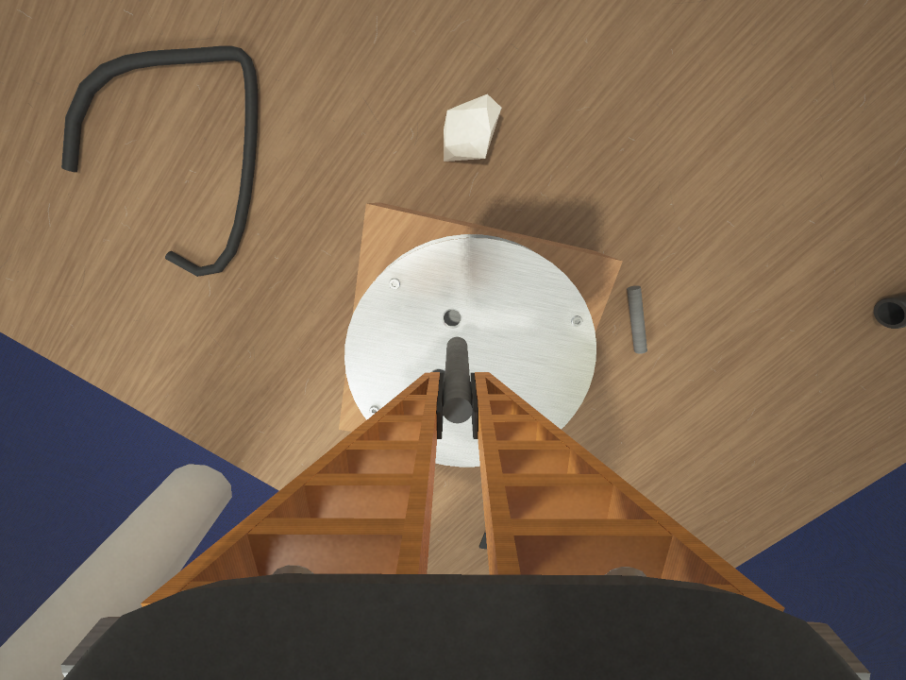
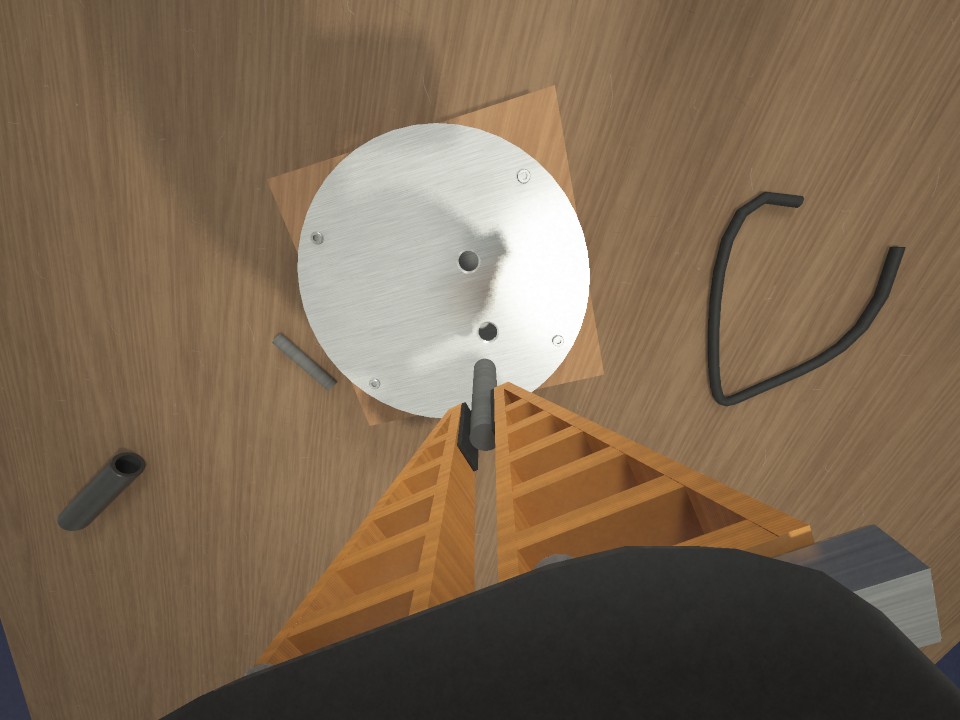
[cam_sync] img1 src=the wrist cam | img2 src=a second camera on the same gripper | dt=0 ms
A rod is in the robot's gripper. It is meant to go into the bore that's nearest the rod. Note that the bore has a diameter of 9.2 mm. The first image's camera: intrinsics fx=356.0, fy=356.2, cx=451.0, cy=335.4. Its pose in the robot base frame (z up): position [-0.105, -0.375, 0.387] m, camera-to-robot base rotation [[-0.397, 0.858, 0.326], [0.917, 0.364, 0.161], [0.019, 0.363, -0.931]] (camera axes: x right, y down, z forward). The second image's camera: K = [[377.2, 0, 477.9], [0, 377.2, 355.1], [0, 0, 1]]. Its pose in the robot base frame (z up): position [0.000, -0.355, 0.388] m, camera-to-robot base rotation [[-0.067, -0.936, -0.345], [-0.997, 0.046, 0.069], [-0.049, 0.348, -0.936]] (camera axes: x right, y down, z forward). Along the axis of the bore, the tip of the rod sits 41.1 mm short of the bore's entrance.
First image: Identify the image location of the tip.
(457, 346)
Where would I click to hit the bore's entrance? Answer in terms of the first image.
(452, 318)
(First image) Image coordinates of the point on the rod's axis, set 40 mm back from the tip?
(457, 396)
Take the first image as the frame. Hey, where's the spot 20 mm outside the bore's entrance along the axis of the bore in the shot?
(453, 332)
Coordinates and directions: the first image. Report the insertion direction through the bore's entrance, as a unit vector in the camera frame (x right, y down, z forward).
[-0.02, -0.36, 0.93]
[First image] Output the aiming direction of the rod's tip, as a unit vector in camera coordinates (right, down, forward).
[0.01, -0.35, 0.94]
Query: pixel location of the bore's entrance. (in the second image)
(487, 332)
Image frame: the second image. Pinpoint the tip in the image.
(484, 368)
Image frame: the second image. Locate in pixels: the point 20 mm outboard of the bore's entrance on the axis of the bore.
(486, 345)
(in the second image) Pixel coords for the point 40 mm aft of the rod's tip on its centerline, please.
(485, 422)
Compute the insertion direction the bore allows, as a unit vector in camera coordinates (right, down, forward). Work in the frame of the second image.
[0.05, -0.35, 0.94]
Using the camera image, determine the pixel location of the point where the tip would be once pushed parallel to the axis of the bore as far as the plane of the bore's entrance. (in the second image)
(487, 336)
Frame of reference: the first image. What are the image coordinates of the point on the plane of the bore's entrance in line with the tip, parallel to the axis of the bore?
(454, 315)
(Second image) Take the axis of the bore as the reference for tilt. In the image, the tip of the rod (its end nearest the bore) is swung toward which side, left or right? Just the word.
left
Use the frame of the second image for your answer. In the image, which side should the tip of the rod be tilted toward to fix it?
Right
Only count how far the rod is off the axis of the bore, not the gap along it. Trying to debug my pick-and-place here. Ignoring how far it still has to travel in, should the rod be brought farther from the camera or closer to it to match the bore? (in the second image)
Closer
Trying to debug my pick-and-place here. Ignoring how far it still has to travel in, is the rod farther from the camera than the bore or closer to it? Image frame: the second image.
Farther
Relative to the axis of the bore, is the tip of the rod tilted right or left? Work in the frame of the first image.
right
